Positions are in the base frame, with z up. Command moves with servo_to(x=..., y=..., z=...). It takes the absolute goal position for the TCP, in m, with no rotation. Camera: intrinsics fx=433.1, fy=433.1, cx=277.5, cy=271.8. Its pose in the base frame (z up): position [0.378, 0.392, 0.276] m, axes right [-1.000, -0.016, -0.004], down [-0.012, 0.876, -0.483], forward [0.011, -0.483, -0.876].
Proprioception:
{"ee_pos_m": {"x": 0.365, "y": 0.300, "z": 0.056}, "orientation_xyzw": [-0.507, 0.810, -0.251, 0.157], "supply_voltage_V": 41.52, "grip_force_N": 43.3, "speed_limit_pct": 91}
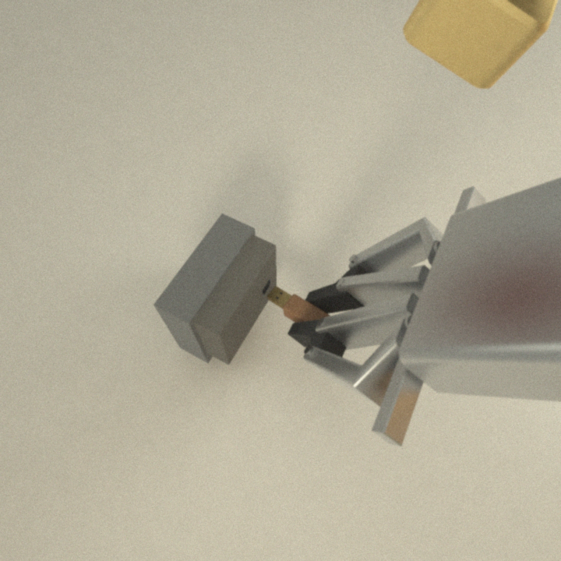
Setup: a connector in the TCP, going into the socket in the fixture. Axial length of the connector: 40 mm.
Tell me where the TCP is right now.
{"x": 0.365, "y": 0.300, "z": 0.056}
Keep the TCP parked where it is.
servo_to(x=0.365, y=0.300, z=0.056)
